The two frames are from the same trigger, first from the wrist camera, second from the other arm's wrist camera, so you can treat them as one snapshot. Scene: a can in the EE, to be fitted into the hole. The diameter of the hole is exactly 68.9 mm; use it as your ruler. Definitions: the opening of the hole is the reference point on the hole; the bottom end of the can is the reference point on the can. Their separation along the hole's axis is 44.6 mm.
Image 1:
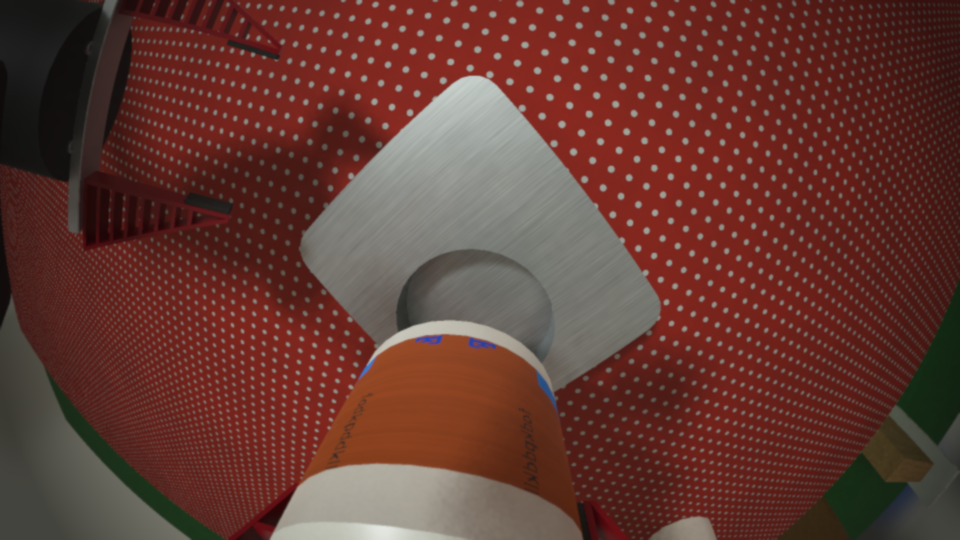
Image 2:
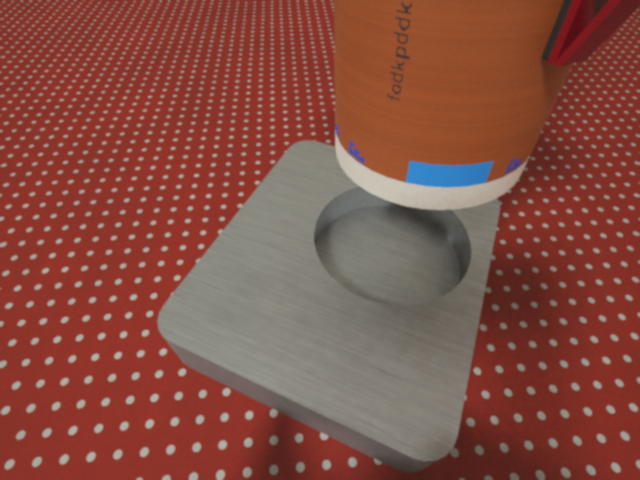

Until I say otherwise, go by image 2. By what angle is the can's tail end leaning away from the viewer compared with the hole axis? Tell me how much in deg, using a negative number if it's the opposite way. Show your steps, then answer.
Leading end at [424, 151]
30 mm back along its center line: [442, 65]
If it were straight, that would be at [448, 67]
The difference has a component of 1.3 px away from the viewer
At about 1.64 px/mm, that's 1.3 / 1.64 = 0.8 mm
Its tail end leans asin(0.8 / 30) = 2° that way, so its leading end points toward the viewer
Answer: 2
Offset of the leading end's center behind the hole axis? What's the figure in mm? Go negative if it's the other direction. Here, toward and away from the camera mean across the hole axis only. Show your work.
Image 2: leading end at [424, 151], hole at [391, 236]
Image 1: leading end at [456, 403], hole at [473, 327]
Let g be the gap along the axis, d the offset away from image 2's camera, and s the offset to the right in image 2
s ≈ 4.0 mm
In image 2 it looks 31.7 mm out along the axis: 0.65 g + 0.76 d - 0.01 s = 31.7
In image 1 it looks 1.1 mm across the axis (right is positive): 0.86 d - 0.5 s = 1.1
Solving: g = 44.6 mm, d = 3.6 mm
Answer: 3.6
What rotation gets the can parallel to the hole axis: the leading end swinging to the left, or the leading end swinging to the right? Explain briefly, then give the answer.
Leading end at [424, 151]
30 mm back along its center line: [442, 65]
If it were straight, that would be at [448, 67]
The difference has a component of 6.5 px to the left
At about 3.55 px/mm, that's 6.5 / 3.55 = 1.8 mm
Its tail end leans asin(1.8 / 30) = 3° that way, so its leading end points to the right
Answer: Left
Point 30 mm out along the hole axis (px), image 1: [463, 366]
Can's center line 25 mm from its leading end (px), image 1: [447, 458]
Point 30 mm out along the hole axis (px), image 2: [404, 186]
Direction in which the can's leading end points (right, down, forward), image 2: [0.04, 0.66, 0.75]
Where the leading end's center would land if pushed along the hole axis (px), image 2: [401, 232]
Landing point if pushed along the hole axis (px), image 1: [473, 338]
